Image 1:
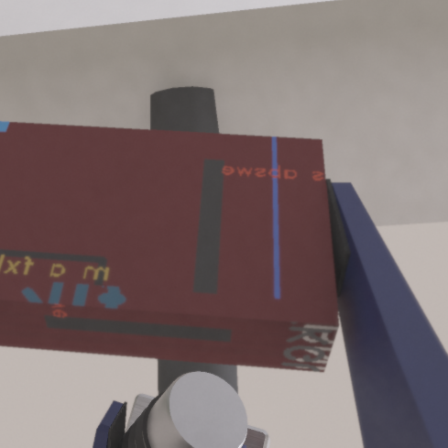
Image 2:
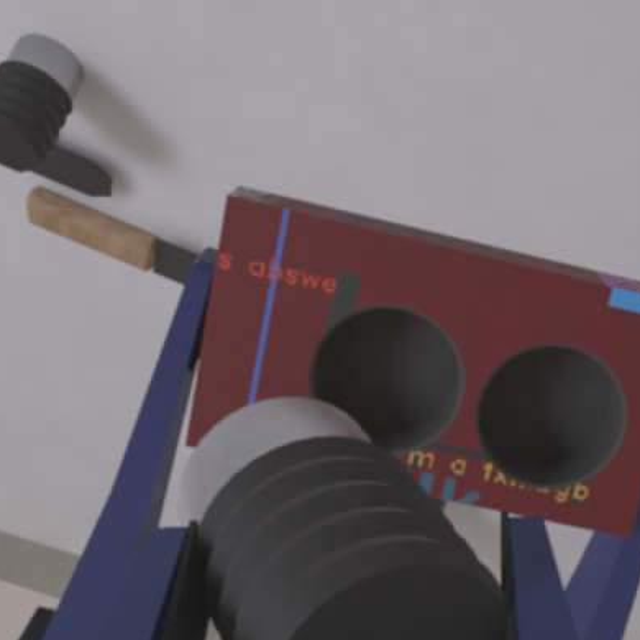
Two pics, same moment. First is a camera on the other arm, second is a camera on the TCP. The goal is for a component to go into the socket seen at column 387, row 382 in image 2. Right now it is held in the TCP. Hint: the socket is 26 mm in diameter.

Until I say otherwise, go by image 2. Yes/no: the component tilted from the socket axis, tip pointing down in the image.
No
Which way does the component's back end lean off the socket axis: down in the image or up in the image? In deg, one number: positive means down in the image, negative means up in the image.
10.1
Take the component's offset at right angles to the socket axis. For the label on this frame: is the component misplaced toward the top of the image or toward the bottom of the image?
Top
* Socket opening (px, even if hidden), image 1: (157, 272)
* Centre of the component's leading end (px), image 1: (209, 411)
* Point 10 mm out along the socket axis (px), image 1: (158, 299)
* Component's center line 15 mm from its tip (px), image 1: (186, 434)
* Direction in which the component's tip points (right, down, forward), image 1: [0.40, -0.67, -0.63]
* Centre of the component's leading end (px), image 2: (277, 485)
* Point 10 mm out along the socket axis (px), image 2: (385, 397)
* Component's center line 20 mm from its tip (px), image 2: (328, 569)
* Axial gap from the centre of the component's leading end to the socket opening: 64.6 mm
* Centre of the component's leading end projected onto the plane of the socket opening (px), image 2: (318, 361)
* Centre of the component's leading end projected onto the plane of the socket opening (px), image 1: (218, 272)
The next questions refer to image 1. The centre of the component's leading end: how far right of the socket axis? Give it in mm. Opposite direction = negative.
12.5
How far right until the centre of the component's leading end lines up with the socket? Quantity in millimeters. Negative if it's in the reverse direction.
-12.5
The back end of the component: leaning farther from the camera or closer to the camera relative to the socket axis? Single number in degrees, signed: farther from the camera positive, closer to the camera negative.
-3.5
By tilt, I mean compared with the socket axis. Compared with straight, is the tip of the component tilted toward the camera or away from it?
The tip is tilted 3.5° away from the camera.
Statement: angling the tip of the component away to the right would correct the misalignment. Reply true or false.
false
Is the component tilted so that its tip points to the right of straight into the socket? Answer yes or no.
yes
